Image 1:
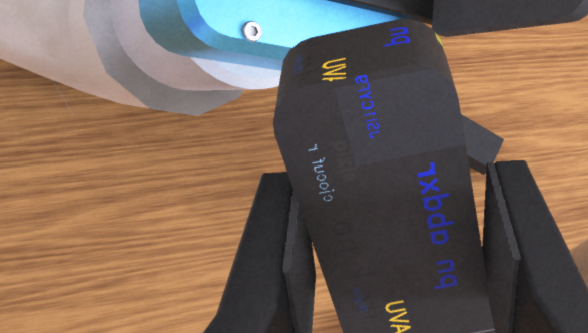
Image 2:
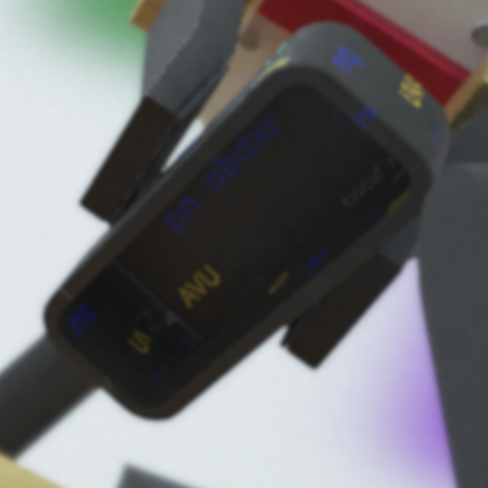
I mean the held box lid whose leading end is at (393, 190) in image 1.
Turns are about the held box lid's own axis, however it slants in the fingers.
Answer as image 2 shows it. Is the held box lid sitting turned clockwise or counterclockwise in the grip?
clockwise
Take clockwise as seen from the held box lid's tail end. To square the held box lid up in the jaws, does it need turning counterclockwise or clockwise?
clockwise
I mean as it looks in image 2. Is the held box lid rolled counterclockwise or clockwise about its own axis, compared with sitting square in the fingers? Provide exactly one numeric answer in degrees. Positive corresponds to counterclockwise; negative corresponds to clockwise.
-9
